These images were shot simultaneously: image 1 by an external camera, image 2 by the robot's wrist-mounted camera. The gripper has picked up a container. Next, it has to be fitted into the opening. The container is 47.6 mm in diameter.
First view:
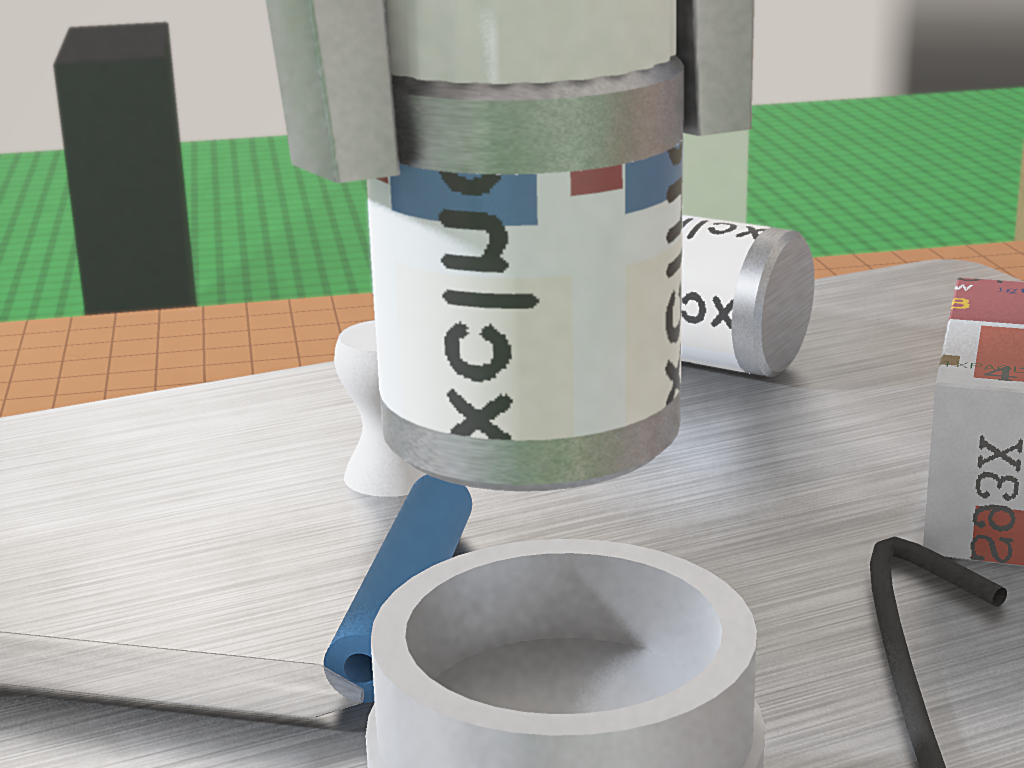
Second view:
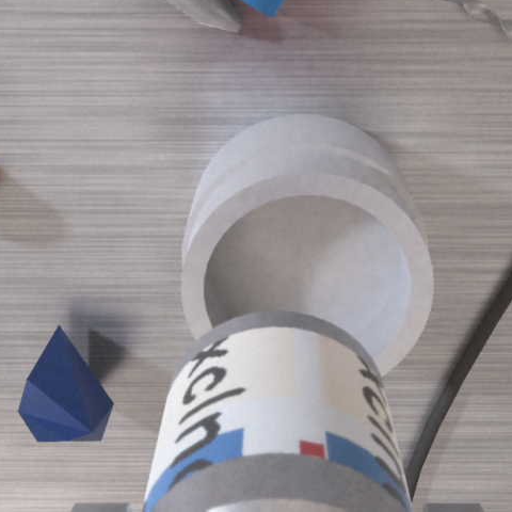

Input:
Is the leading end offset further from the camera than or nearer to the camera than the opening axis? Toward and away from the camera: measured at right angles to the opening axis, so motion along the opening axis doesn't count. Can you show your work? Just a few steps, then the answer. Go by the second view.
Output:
The second view: leading end at [276, 402], opening at [307, 292]
The first view: leading end at [531, 434], opening at [563, 626]
Let g be the gap along the axis, d the offset away from the second view's camera, and s the offset to the right in the second view
s ≈ -8.3 mm
In the second view it looks 23.6 mm out along the axis: 0.45 g + 0.89 d + 0.04 s = 23.6
In the first view it looks 30.6 mm out along the axis: 0.87 g - 0.45 d + 0.23 s = 30.6
Solving: g = 40.6 mm, d = 6.3 mm
=> Further
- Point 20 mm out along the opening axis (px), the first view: [561, 523]
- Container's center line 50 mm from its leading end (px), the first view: [523, 126]
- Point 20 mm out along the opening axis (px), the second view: [310, 330]
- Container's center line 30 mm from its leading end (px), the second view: [277, 495]
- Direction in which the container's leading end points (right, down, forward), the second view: [0.00, -0.36, 0.93]
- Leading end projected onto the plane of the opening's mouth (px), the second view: [277, 314]
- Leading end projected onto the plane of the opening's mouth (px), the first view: [536, 654]
